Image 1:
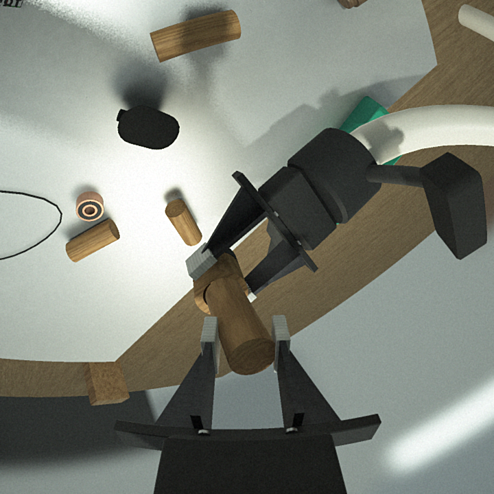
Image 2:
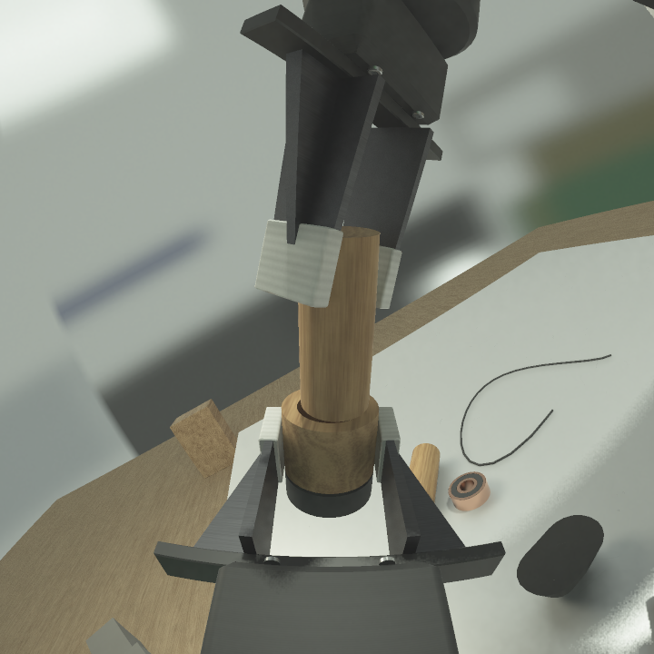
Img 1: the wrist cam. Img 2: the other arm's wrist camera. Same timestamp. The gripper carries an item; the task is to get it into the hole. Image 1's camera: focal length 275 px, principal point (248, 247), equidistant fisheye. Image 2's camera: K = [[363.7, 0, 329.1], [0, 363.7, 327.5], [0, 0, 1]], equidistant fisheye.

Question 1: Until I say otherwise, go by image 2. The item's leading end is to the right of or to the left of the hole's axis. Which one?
right
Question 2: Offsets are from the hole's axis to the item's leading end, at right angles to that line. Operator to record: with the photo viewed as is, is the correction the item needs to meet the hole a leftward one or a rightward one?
Leftward
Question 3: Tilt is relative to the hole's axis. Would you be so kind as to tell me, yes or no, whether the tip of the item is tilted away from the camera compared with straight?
Yes
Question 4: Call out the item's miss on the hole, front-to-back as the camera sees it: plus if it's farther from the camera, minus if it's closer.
-3.4 mm
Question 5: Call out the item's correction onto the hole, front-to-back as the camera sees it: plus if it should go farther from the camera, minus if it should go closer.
+3.4 mm
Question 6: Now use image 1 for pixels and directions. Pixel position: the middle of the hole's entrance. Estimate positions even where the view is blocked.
(221, 294)
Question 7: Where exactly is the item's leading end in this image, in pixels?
(223, 294)
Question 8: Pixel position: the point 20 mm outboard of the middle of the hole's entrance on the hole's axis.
(225, 311)
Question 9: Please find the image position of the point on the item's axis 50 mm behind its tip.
(242, 335)
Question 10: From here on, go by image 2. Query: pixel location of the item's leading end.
(334, 400)
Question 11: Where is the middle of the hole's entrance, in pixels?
(330, 405)
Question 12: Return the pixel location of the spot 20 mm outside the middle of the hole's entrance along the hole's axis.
(330, 363)
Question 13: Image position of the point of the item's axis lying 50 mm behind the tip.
(337, 286)
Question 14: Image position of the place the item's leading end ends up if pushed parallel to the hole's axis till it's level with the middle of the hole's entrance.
(334, 409)
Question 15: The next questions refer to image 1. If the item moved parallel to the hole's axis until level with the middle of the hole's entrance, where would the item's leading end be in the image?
(223, 291)
